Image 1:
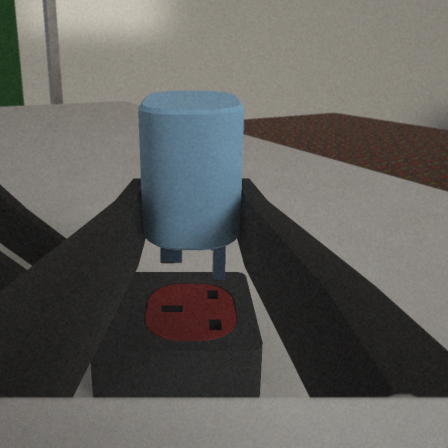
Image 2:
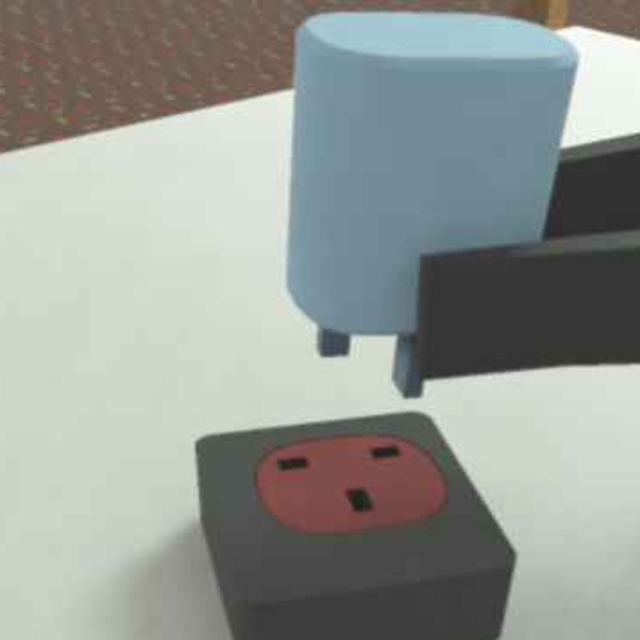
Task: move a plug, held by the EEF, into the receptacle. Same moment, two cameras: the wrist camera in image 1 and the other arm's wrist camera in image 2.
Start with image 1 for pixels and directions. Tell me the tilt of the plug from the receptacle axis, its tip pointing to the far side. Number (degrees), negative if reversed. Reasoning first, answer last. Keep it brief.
Tip at [191, 261]
50 mm back along its center line: [191, 130]
If it were straight, that would be at [191, 128]
The difference has a component of 1.1 px to the near side
At about 0.47 px/mm, that's 1.1 / 0.47 = 2.3 mm
Its top leans asin(2.3 / 50) = 3° that way, so its tip points to the far side
Final answer: 3
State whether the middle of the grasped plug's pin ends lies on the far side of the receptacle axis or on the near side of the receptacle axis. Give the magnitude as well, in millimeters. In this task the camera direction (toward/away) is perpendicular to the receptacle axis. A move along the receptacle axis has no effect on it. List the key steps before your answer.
Image 1: tip at [191, 261], receptacle at [190, 308]
Image 2: tip at [395, 372], receptacle at [350, 480]
Let g be the gap along the axis, d the offset away from image 1's camera, and s the offset to the right in image 1
s ≈ 0.4 mm
In image 1 it looks 17.0 mm out along the axis: 0.85 g + 0.53 d = 17.0
In image 2 it looks 8.1 mm across the axis (right is positive): -0.96 d - 0.29 s = 8.1
Solving: g = 25.3 mm, d = -8.6 mm
Final answer: Near side, 8.6 mm
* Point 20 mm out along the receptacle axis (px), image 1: [190, 263]
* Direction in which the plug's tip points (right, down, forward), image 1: [0.00, 0.96, 0.29]
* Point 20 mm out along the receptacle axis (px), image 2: [354, 400]
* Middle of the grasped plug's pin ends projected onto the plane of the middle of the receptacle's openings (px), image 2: [386, 475]
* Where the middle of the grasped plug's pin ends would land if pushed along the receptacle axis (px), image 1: [191, 320]
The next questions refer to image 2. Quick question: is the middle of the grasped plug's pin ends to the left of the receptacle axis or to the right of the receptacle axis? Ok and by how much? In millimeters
Right, 8.0 mm
